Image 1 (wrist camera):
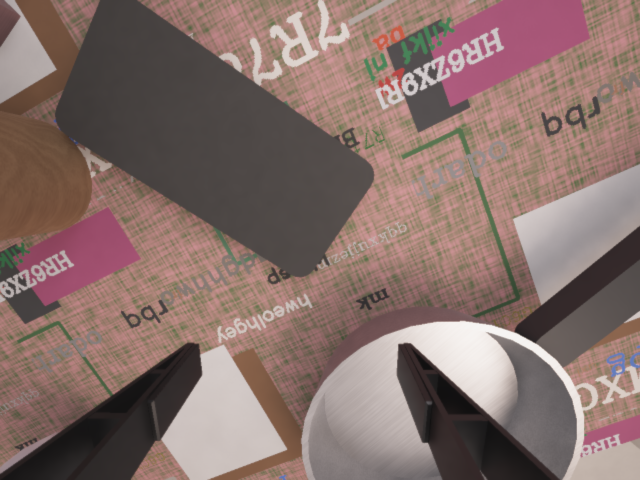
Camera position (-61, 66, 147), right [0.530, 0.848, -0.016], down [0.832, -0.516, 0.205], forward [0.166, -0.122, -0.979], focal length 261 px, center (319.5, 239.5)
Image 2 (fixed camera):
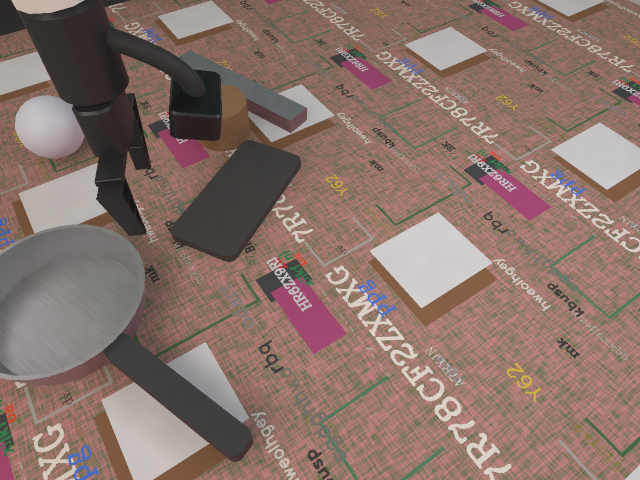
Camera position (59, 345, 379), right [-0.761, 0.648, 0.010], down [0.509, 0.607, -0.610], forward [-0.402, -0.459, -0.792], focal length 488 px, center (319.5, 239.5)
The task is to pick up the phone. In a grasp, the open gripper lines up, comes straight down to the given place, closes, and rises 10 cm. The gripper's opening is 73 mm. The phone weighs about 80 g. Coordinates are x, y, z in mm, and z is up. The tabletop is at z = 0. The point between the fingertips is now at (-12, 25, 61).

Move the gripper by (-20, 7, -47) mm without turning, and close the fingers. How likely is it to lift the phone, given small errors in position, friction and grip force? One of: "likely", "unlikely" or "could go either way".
unlikely
